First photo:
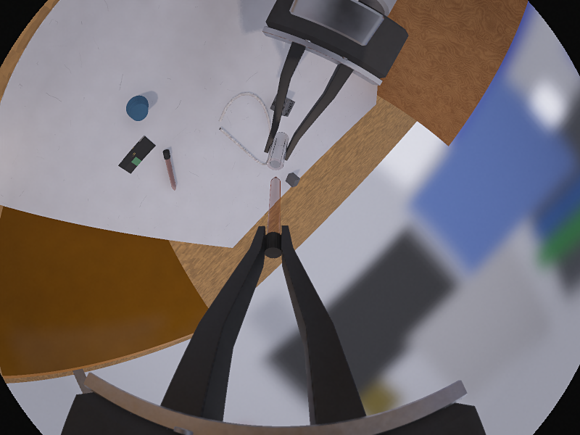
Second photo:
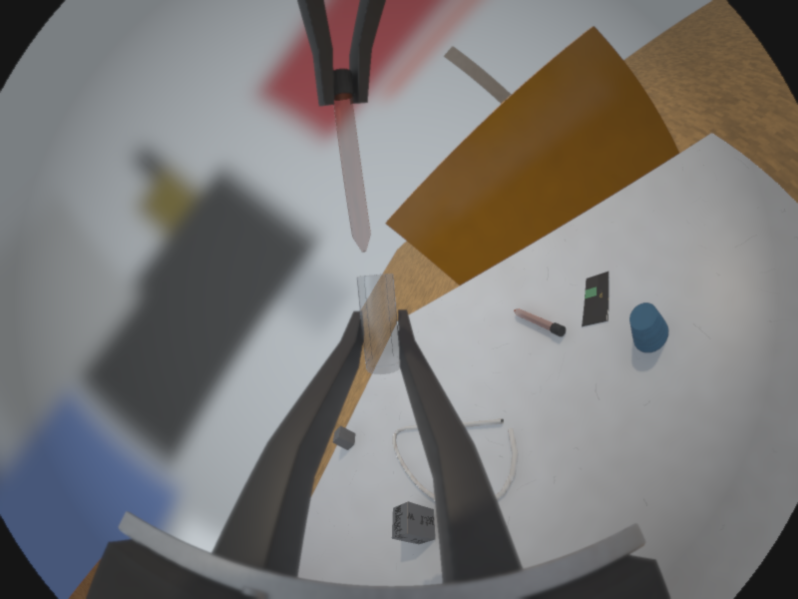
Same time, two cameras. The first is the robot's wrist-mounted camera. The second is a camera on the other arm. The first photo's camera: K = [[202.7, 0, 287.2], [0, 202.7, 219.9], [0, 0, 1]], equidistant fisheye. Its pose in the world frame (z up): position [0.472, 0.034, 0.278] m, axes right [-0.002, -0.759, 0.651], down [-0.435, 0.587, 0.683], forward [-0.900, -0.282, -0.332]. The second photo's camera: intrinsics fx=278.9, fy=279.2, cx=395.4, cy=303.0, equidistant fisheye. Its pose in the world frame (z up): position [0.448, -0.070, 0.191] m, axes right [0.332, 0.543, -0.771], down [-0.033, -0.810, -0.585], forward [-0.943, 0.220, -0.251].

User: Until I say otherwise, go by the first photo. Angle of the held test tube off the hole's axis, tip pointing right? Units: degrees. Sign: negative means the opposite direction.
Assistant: -5
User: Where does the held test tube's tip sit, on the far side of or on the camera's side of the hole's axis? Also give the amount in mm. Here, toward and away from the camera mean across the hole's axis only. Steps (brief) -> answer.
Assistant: The first photo: tip at [275, 177], hole at [274, 164]
The second photo: tip at [364, 251], hole at [374, 274]
Let g be the gap along the axis, d the offset away from the first photo's camera, and s the offset to the right in the first photo
s ≈ 3.5 mm
In the first photo it looks 11.4 mm out along the axis: 0.69 g + 0.72 d - 0.01 s = 11.4
In the second photo it looks 11.0 mm out along the axis: 1.0 g - 0.01 d = 11.0
Solving: g = 11.1 mm, d = 5.3 mm
=> Far side, 5.3 mm
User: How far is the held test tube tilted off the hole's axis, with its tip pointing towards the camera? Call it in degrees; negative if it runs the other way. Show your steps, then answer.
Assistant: If it were straight, the held test tube would be seen about 47° from end-on
It's seen about 31° from end-on
Its back end leans 47 - 31 = 16° towards the camera, so its tip points away from the camera
=> -16
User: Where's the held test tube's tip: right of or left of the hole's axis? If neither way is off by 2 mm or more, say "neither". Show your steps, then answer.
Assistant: Tip at [275, 177], hole at [274, 164]
Gap along the axis ≈ 11.1 mm
Pushed straight in, it lands at [277, 169]
Its miss has a component of 3.8 px right
Scale that way ≈ 1.08 px/mm
Offset = 3.8 / 1.08 = 3.5 mm
=> Right
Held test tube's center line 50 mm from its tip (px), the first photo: [274, 214]
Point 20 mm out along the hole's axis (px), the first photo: [271, 180]
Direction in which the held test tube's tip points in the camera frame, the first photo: [-0.03, -0.68, 0.73]
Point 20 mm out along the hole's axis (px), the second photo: [370, 229]
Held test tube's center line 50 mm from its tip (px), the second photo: [348, 142]
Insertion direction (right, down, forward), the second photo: [0.09, 0.99, 0.10]
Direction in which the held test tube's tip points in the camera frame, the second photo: [0.12, 0.91, 0.39]
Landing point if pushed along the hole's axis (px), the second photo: [366, 275]
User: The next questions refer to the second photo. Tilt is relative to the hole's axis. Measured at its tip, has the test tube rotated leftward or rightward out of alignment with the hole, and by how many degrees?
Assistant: Rightward, 4°
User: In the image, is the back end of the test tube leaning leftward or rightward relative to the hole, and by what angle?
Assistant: Leftward, 4°
